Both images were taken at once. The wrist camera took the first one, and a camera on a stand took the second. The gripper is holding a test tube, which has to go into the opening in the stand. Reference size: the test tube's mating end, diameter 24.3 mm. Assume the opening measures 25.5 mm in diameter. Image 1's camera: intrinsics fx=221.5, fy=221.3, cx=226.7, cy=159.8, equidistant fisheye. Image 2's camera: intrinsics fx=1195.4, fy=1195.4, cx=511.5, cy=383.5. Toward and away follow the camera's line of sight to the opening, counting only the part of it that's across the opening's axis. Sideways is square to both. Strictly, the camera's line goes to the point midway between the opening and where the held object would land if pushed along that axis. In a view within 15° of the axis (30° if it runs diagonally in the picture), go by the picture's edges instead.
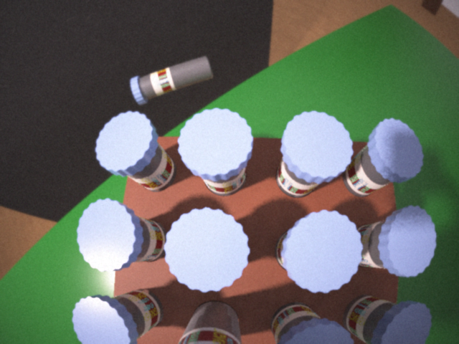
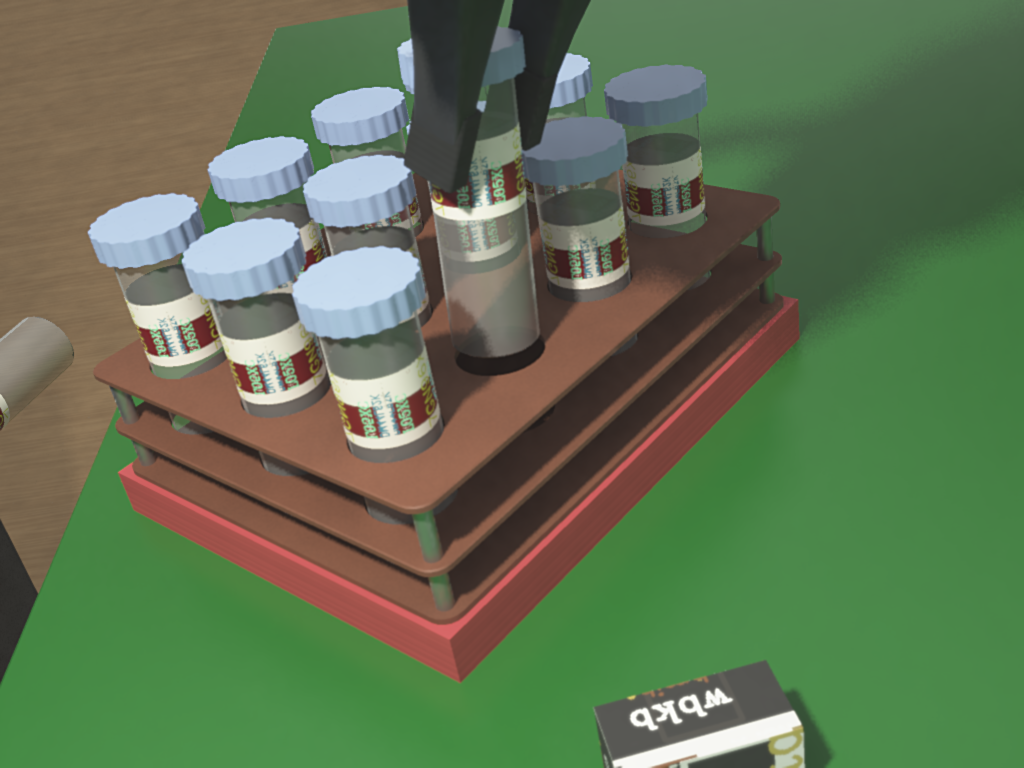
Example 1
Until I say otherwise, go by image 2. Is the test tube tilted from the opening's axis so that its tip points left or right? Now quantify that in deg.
Left, 3°
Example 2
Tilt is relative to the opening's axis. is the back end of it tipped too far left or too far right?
right
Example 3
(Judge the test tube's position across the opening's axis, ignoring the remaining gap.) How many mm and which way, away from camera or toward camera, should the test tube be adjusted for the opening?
1.0 mm toward the camera.
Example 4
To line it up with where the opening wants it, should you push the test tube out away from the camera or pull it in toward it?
Pull in
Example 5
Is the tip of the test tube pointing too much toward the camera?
Yes
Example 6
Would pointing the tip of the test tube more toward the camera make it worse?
Yes
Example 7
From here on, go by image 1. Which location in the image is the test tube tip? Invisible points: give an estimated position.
[215, 321]
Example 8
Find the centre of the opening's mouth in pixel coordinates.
[215, 321]
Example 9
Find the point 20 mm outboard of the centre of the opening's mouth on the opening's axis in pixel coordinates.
[209, 334]
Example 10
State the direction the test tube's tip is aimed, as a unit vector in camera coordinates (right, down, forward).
[0.00, 0.37, 0.93]
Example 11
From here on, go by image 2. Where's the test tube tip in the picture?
[495, 338]
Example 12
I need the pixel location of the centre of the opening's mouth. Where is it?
[500, 350]
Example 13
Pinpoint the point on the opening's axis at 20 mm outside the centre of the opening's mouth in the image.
[488, 287]
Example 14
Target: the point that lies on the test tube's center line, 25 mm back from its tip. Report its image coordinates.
[485, 255]
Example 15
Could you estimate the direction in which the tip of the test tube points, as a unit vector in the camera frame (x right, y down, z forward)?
[0.10, 0.86, 0.49]
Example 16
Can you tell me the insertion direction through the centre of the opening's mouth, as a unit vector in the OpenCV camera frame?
[0.15, 0.83, 0.54]
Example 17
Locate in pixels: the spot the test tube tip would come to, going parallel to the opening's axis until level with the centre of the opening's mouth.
[497, 348]
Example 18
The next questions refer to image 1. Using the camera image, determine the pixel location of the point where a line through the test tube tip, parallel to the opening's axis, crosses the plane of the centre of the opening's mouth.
[216, 319]
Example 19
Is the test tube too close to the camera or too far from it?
Too close
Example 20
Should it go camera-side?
No.
